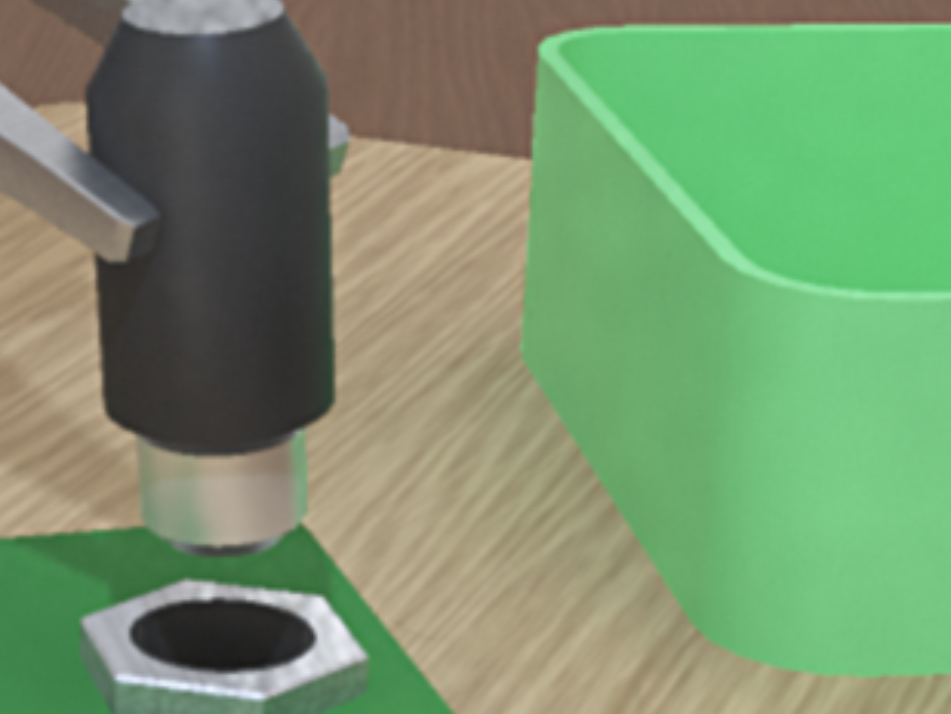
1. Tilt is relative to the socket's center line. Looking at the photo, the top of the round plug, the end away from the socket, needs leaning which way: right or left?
right

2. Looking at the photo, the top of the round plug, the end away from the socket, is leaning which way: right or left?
left

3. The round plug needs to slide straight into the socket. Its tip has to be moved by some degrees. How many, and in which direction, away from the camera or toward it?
3.4 degrees, toward the camera.

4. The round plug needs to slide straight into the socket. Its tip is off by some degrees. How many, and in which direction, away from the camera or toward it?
3.4 degrees, away from the camera.
